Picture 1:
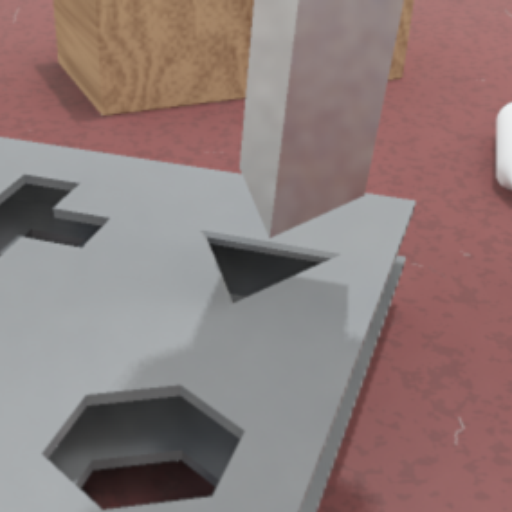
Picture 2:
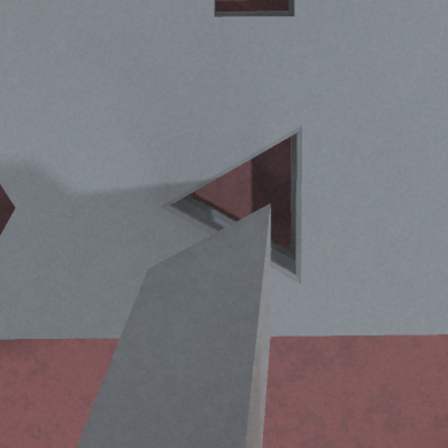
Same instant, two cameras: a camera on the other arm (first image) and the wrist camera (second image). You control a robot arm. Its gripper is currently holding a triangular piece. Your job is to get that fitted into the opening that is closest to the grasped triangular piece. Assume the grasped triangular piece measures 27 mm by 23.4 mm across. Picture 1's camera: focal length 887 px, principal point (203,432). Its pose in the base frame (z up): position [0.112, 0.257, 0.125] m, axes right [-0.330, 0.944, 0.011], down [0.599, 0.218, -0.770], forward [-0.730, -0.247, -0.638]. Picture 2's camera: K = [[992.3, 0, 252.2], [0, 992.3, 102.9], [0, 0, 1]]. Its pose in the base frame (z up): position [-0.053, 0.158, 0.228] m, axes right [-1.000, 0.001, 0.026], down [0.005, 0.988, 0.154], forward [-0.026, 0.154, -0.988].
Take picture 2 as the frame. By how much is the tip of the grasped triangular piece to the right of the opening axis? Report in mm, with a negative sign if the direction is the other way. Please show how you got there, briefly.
Leading end at (229,270), opening at (254,206)
Gap along the axis ≈ 18.1 mm
Pushed straight in, it lands at (229,242)
Its miss has a component of 27.2 px left
Scale that way ≈ 4.83 px/mm
Offset = 27.2 / 4.83 = 5.6 mm
Answer: -5.6
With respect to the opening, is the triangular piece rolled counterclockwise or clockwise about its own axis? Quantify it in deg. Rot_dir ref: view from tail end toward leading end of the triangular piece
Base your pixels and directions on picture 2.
0 degrees
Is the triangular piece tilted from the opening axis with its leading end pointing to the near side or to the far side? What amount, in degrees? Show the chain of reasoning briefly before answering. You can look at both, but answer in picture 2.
Leading end at (229,270)
50 mm back along its center line: (203,407)
If it were straight, that would be at (230,385)
The difference has a component of 22.0 px to the far side
At about 6.73 px/mm, that's 22.0 / 6.73 = 3.3 mm
Its tail end leans asin(3.3 / 50) = 4° that way, so its leading end points to the near side
Answer: Near side, 4 degrees
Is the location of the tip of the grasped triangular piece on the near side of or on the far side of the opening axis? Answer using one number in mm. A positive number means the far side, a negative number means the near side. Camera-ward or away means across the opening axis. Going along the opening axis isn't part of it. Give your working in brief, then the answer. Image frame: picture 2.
Picture 2: leading end at (229,270), opening at (254,206)
Picture 1: leading end at (291,199), opening at (257,261)
Let g be the gap along the axis, d the offset away from picture 2's camera, and s the offset to the right in picture 2
s ≈ -5.6 mm
In picture 2 it looks 11.5 mm out along the axis: 0.26 g + 0.97 d + 0.05 s = 11.5
In picture 1 it looks 12.5 mm out along the axis: 0.88 g - 0.1 d + 0.47 s = 12.5
Solving: g = 18.0 mm, d = 7.3 mm
Answer: +7.3
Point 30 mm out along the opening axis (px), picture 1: (265,127)
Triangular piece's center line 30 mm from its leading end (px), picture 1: (311,49)
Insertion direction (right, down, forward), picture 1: [-0.01, 0.77, 0.64]
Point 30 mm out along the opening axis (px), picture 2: (259,249)
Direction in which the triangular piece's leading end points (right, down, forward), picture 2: [0.05, -0.22, 0.97]
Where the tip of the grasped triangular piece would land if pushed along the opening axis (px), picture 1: (284,278)
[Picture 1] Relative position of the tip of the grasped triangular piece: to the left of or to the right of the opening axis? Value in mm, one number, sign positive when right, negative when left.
+6.2
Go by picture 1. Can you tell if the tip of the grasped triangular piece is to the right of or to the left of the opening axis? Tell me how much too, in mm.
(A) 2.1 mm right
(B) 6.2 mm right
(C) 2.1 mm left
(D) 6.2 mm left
B
